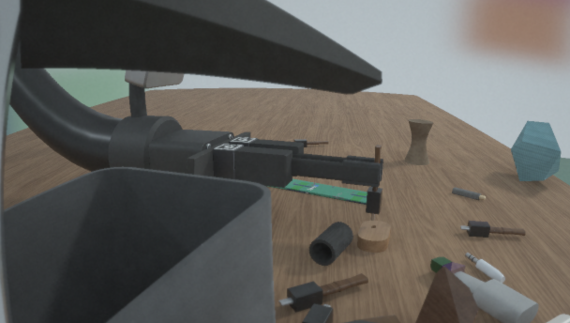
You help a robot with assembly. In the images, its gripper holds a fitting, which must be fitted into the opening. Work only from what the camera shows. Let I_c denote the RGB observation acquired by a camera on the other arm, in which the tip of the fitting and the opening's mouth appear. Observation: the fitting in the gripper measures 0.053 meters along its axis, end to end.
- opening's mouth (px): [373, 226]
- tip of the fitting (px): [372, 219]
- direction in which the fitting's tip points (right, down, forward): [-0.06, 0.92, 0.38]
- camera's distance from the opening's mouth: 29.4 cm
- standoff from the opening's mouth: 5.1 mm
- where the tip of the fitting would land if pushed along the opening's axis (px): [372, 226]

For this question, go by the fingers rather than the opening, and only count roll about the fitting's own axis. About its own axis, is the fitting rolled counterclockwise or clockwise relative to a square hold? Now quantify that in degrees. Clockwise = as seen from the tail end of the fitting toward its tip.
Unclear from this view: somewhere between 26 degrees clockwise and 49 degrees counterclockwise. A closer look or another angle would help.

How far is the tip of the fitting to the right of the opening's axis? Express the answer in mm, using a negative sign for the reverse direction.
-1.1

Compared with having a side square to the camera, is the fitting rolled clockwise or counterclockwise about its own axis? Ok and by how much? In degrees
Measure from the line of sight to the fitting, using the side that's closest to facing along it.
Hard to tell from this view: probably between 34 degrees clockwise and 41 degrees counterclockwise. A closer look or another angle would help.

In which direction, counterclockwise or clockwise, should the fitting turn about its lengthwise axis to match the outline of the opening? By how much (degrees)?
Hard to tell from this view: probably between 7 degrees clockwise and 68 degrees counterclockwise. I'd look again from closer, or from another side.
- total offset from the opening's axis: 1.4 mm
